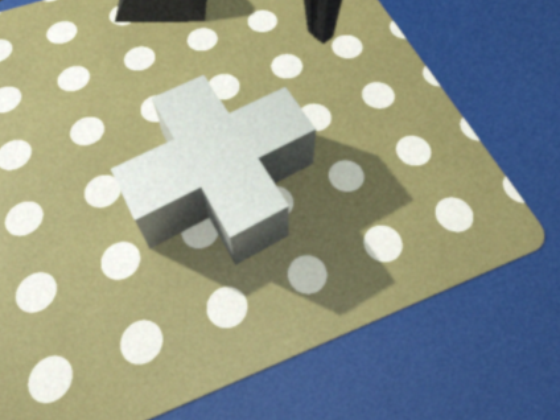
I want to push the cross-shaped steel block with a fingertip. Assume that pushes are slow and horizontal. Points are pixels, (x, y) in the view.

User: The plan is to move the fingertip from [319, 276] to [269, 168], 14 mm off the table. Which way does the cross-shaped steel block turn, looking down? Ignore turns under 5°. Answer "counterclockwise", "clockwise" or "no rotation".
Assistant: counterclockwise
